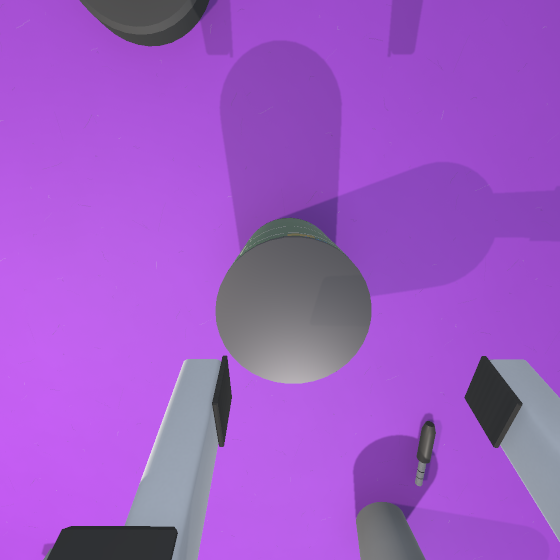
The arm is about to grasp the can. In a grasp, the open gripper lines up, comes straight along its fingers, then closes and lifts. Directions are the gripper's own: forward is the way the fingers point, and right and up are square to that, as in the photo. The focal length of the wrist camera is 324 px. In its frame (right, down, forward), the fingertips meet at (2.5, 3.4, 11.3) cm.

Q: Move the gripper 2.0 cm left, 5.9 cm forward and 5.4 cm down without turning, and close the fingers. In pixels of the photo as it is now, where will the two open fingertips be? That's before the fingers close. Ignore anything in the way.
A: (216, 366) and (359, 366)

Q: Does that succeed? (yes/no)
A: no
